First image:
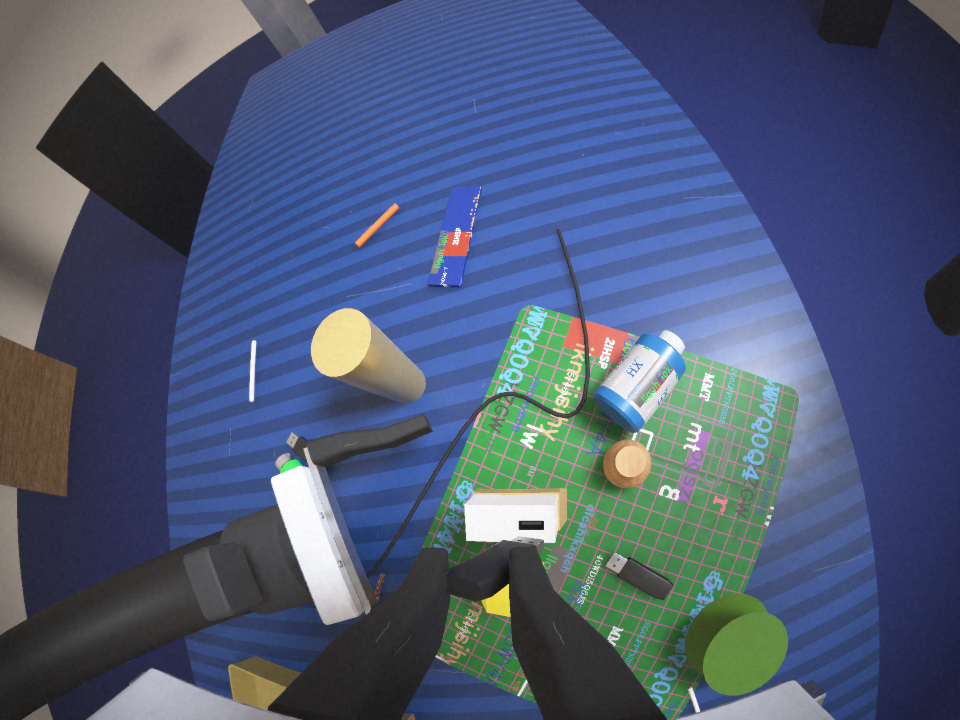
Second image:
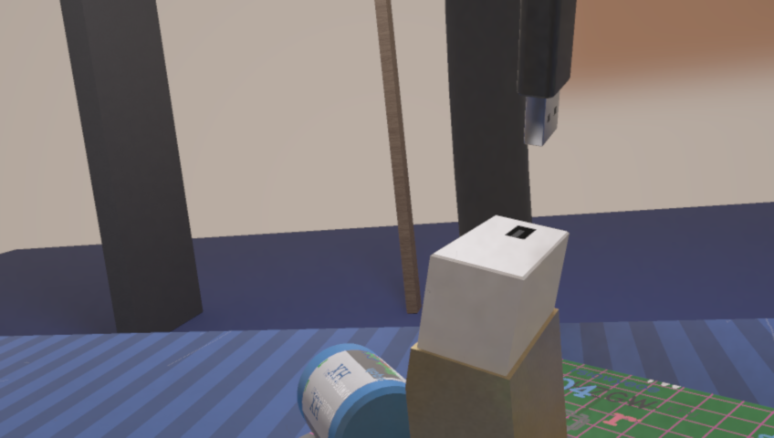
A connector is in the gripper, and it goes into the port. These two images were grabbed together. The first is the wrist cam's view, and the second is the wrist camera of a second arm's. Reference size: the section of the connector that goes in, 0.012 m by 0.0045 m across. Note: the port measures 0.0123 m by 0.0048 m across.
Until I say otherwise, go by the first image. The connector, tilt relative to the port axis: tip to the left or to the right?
right
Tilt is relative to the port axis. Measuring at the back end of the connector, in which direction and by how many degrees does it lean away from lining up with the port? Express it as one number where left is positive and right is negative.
+17°
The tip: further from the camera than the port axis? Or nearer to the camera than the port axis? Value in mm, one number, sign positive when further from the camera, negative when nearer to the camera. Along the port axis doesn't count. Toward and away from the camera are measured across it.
-1.1
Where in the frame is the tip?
(531, 542)
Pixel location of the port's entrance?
(531, 525)
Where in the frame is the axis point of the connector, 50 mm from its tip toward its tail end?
(466, 586)
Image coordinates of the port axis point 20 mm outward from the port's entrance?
(525, 540)
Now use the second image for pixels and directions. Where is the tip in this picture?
(540, 136)
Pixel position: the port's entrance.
(520, 232)
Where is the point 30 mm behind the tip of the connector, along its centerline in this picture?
(549, 4)
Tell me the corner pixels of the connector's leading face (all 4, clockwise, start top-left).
(538, 126), (557, 128), (542, 147), (523, 144)
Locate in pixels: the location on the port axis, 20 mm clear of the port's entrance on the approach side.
(535, 149)
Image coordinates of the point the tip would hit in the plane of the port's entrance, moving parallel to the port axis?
(523, 229)
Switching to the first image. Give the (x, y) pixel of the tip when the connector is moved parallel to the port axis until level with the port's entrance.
(537, 525)
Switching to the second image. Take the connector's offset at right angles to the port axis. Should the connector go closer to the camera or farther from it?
Closer
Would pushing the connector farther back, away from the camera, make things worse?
Yes
